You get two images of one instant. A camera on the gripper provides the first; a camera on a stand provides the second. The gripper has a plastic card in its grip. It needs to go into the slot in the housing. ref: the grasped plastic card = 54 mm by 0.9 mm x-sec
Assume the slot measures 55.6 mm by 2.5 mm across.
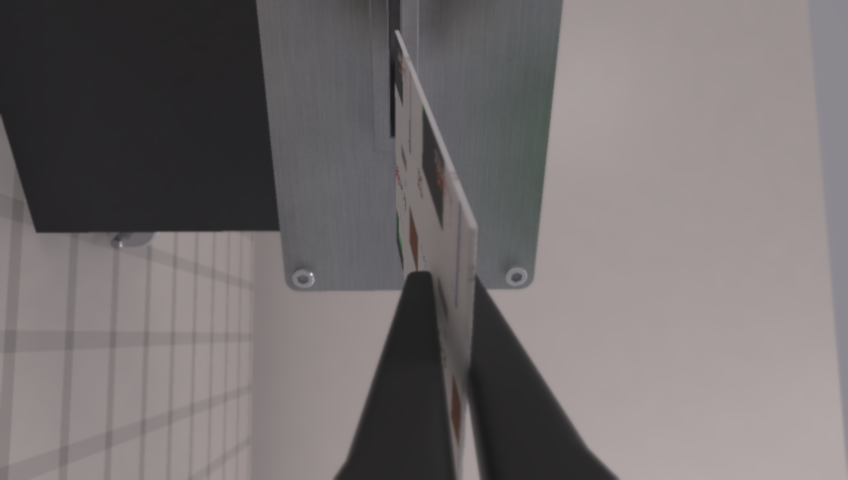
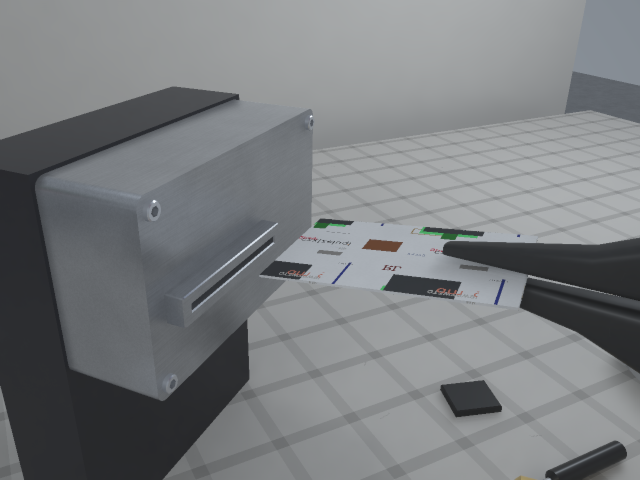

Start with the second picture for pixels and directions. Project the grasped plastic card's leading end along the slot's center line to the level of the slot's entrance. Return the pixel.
(271, 240)
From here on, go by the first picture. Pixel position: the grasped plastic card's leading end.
(397, 143)
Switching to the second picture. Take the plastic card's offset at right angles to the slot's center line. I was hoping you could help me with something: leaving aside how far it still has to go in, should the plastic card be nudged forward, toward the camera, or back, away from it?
forward
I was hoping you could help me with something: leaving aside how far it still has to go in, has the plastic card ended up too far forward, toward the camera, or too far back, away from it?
back
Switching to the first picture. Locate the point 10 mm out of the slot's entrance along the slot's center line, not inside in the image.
(394, 36)
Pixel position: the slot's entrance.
(394, 24)
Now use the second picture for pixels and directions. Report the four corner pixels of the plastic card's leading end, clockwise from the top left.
(260, 272), (318, 219), (318, 221), (260, 275)
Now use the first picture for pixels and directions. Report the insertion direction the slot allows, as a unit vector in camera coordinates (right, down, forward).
[-0.03, -0.51, 0.86]
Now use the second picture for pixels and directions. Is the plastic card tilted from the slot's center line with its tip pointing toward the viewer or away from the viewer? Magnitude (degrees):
away, 2.6°
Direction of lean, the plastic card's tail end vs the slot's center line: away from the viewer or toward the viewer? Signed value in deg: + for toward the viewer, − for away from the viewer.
2.6
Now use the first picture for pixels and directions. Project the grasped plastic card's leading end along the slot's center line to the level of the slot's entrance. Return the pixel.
(397, 129)
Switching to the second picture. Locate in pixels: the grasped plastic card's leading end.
(292, 244)
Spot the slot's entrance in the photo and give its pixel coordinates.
(237, 270)
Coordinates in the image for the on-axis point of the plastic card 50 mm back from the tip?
(421, 258)
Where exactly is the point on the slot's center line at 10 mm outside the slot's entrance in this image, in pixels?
(262, 276)
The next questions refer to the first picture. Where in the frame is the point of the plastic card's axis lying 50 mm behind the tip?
(427, 256)
